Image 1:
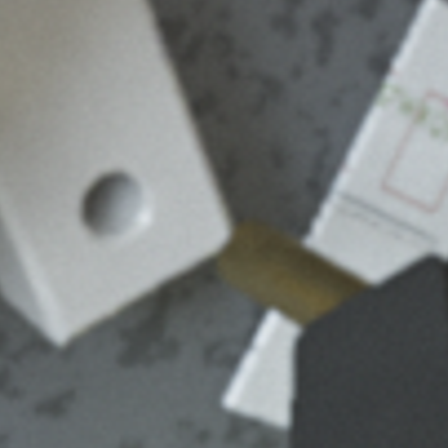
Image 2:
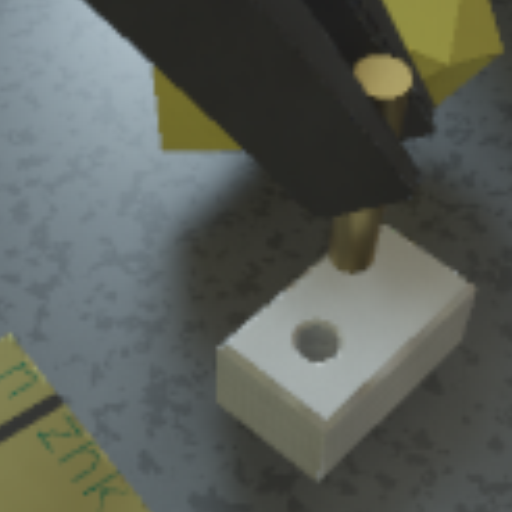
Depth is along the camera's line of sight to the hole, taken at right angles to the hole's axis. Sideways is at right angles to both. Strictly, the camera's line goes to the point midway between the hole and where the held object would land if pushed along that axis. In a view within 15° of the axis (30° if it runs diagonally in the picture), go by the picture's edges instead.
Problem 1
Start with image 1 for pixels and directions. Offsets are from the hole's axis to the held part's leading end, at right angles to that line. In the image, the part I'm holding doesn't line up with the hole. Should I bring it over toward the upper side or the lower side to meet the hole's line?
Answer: lower

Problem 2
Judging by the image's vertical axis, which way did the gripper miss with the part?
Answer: Up

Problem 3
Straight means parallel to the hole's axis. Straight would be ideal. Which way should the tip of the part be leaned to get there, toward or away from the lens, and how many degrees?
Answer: Away from the lens, 6°

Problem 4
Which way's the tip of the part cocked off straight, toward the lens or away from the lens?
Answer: Toward

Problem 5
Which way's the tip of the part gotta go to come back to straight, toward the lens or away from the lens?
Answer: Away
